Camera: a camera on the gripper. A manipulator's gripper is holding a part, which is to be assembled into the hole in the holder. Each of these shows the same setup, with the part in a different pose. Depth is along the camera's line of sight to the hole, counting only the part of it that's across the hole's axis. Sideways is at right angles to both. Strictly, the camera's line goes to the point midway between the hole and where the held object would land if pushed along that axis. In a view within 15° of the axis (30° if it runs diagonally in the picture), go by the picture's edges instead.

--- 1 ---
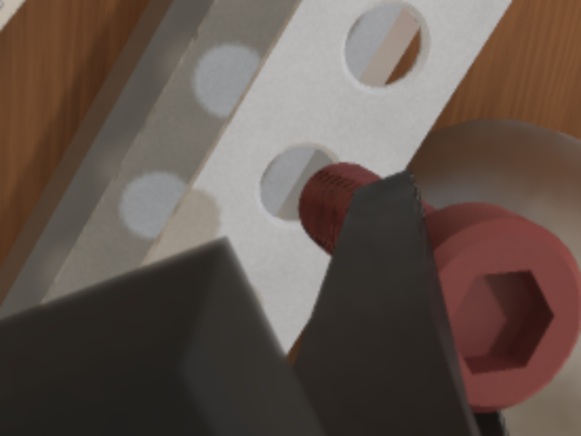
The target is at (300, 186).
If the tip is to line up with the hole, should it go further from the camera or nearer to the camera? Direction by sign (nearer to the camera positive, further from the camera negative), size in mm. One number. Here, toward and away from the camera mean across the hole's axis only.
-11.0
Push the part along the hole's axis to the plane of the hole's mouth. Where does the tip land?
(281, 140)
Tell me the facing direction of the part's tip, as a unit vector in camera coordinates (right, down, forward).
[-0.34, -0.27, 0.90]

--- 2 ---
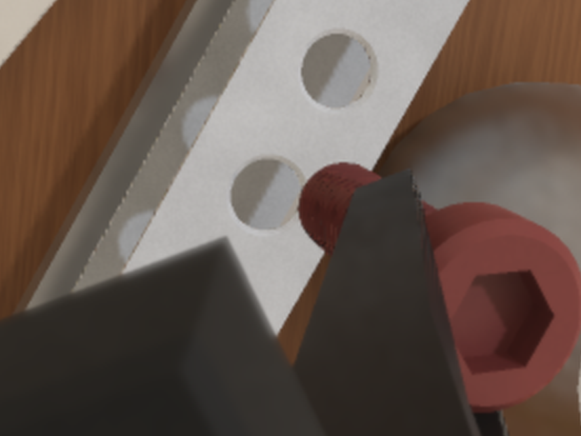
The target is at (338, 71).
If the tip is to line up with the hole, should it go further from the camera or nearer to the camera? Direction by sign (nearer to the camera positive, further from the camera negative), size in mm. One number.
-9.3
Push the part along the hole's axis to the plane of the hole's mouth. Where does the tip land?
(257, 145)
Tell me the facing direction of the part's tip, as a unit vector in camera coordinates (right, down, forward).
[-0.34, -0.27, 0.90]

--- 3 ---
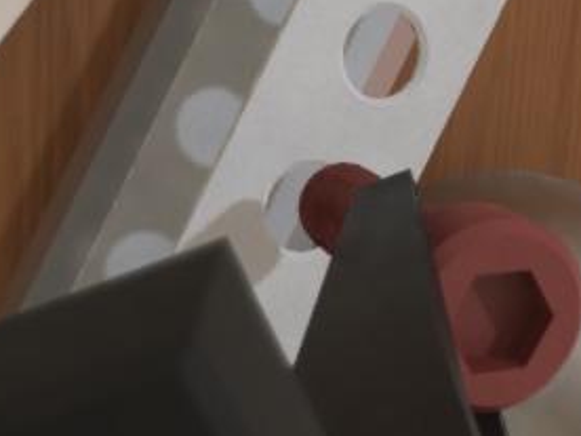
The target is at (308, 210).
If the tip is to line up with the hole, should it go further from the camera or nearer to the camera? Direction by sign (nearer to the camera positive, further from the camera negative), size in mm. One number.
-3.8
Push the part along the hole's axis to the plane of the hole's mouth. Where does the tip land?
(299, 187)
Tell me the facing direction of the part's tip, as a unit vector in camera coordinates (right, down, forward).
[-0.34, -0.27, 0.90]

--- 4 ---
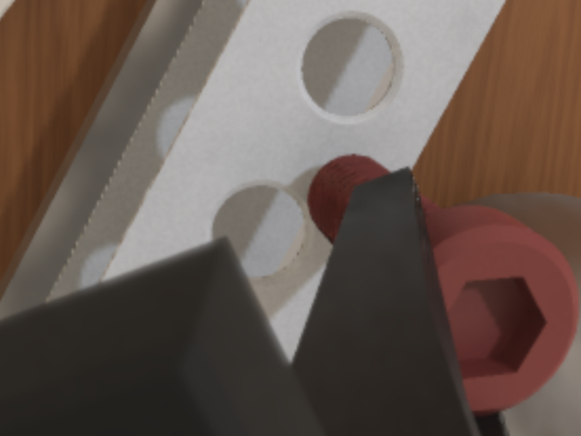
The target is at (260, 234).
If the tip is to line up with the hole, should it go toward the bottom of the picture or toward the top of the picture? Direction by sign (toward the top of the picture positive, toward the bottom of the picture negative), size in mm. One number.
-6.5
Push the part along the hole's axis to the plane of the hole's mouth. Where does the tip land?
(342, 191)
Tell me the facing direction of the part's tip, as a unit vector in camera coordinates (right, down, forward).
[-0.30, -0.30, 0.91]
